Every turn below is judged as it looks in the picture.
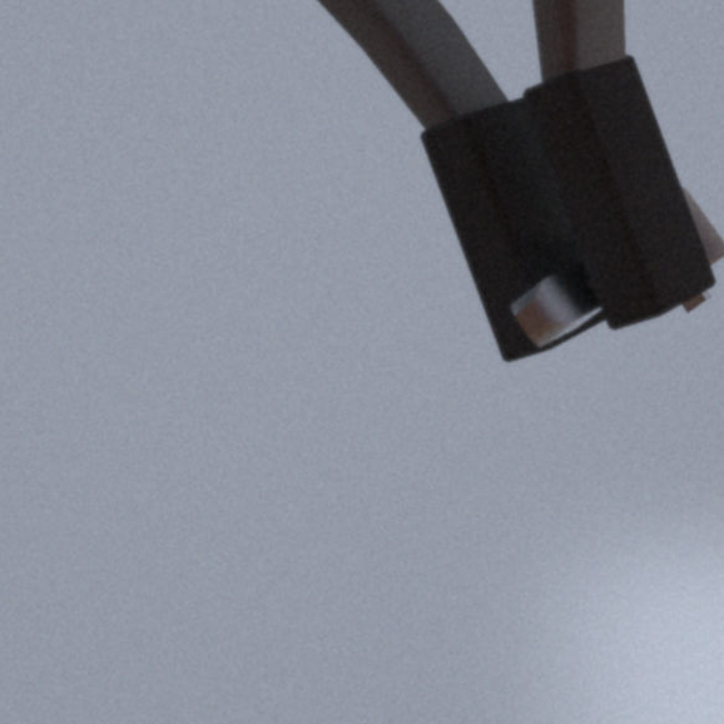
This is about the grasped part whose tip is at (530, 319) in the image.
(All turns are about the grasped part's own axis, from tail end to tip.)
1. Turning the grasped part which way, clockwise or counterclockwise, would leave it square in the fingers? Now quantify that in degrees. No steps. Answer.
17° clockwise

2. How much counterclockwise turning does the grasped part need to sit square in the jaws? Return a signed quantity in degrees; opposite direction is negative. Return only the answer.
-17
